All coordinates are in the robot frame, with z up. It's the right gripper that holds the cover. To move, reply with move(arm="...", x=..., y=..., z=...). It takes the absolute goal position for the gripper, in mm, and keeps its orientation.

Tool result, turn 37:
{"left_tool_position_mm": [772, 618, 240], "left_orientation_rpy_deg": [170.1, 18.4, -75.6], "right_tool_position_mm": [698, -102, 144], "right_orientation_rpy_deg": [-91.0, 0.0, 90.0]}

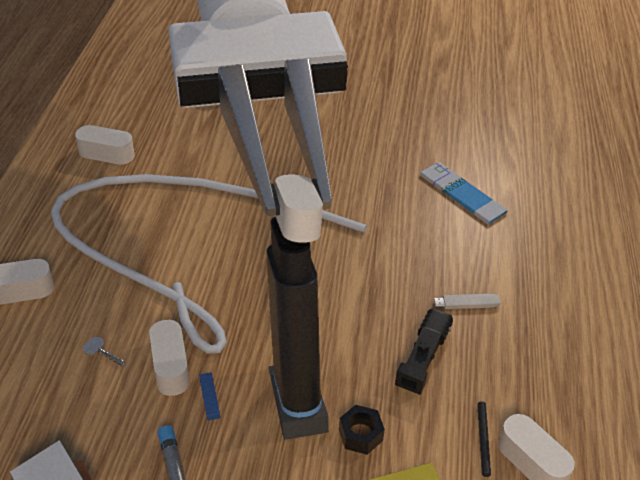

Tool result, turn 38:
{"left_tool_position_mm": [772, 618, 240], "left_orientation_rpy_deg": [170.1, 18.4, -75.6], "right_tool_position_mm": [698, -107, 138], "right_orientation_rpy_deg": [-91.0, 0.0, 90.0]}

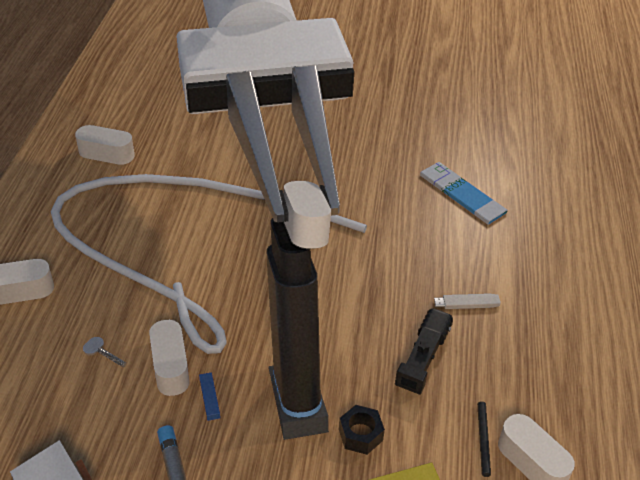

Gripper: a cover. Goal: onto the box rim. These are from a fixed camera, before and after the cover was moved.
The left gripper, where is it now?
[772, 618, 240]
